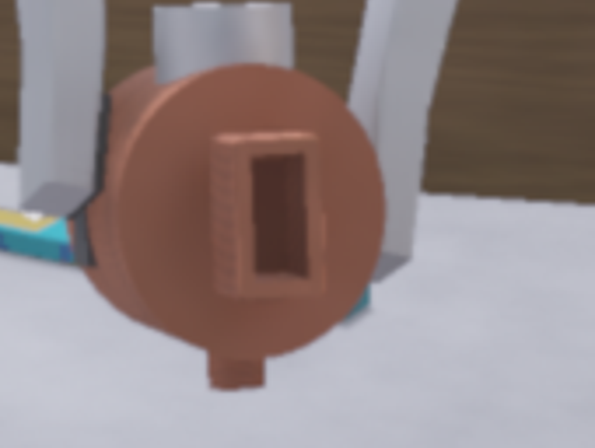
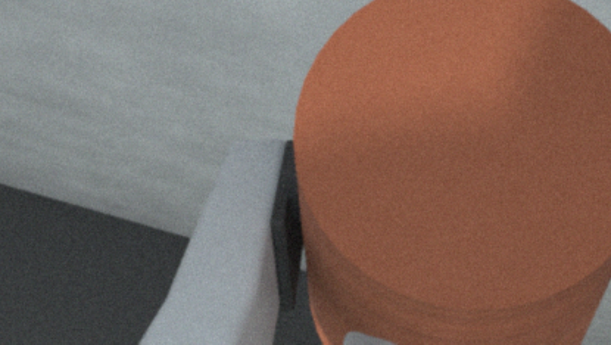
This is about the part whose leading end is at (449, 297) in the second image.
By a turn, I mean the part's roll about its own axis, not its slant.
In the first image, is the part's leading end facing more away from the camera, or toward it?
Toward
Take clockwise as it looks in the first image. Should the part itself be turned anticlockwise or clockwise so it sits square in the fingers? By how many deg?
14.9° clockwise
